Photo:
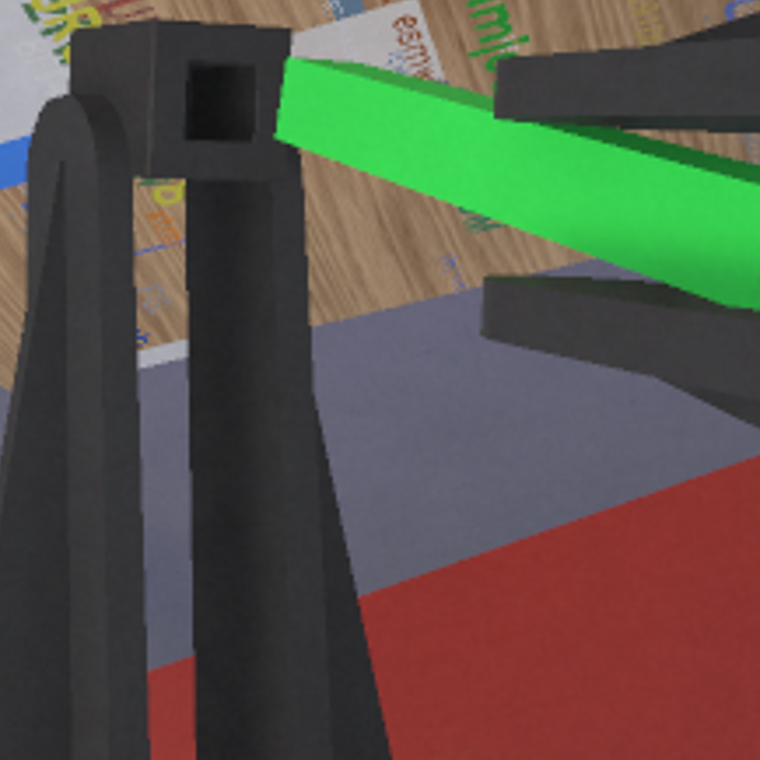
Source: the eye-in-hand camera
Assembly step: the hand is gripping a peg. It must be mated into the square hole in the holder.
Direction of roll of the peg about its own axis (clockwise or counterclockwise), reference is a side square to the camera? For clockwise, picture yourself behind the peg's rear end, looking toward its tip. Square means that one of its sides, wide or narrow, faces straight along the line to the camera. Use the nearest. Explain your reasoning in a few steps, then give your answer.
Across its tip, its midline runs from (309, 134) to (319, 64)
Square to the camera, that would run from (303, 132) to (325, 65)
So it's rolled about 12° counterclockwise
Final answer: counterclockwise
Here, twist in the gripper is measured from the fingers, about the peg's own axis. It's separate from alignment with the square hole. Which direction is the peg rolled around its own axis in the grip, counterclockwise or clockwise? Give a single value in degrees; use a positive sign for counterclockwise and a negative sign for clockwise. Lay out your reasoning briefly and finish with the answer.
Across its tip, its midline runs from (309, 134) to (319, 64)
Square in the fingers, that would run from (309, 134) to (319, 64)
So it's rolled about 0°
Final answer: 0
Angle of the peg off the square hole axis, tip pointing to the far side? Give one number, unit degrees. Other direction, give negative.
1
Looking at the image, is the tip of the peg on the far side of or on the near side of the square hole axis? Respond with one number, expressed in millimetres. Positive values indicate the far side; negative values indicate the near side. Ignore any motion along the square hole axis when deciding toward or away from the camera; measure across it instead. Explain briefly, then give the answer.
Tip at (314, 99), square hole at (221, 101)
Gap along the axis ≈ 24.5 mm
Pushed straight in, it lands at (200, 102)
Its miss has a component of 21.5 px to the near side
Scale that way ≈ 7.78 px/mm
Offset = 21.5 / 7.78 = 2.8 mm
Final answer: -2.8
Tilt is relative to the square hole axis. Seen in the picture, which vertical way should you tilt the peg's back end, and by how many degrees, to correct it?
Up, 10°
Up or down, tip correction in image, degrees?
Down 10°
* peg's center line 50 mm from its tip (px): (670, 210)
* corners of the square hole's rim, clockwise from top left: (187, 60), (258, 64), (254, 142), (184, 139)
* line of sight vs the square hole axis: 28°
